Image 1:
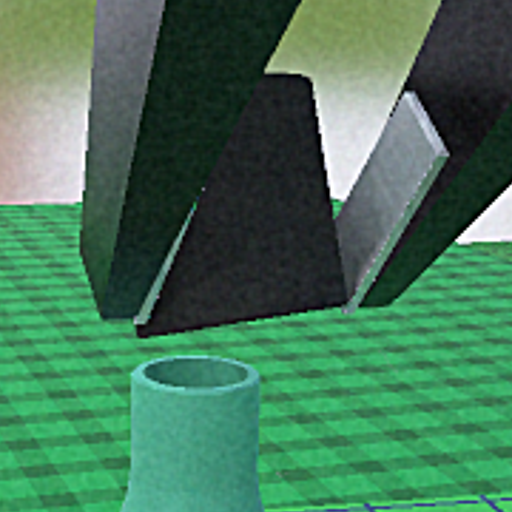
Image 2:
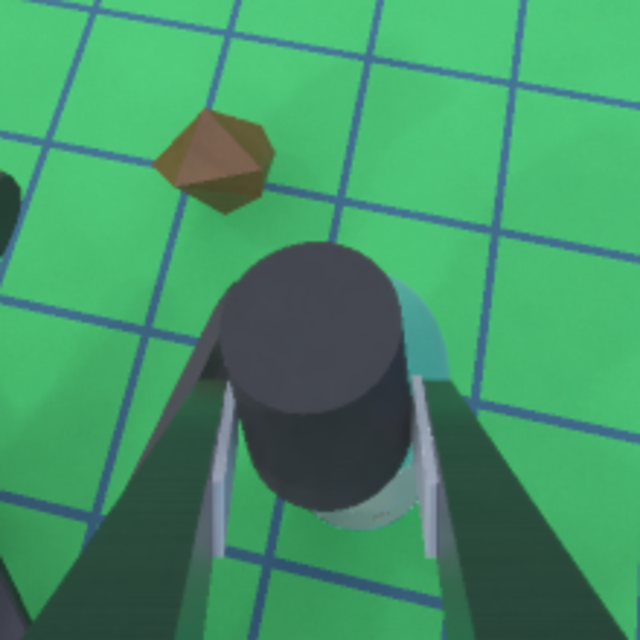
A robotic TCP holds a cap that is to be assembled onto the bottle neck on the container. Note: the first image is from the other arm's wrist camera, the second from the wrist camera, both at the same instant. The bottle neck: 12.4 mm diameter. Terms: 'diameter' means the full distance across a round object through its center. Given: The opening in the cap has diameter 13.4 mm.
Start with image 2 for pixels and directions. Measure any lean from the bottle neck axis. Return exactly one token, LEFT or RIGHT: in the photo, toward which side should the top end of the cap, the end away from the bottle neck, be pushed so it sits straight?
RIGHT
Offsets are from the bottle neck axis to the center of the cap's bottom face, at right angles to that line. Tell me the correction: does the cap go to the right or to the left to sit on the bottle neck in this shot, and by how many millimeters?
To the right, 1.8 millimeters
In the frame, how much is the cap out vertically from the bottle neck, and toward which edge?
13.2 mm, toward the bottom edge
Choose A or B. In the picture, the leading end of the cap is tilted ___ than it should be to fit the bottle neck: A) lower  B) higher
A
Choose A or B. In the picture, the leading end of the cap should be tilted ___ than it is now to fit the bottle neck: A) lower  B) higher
B
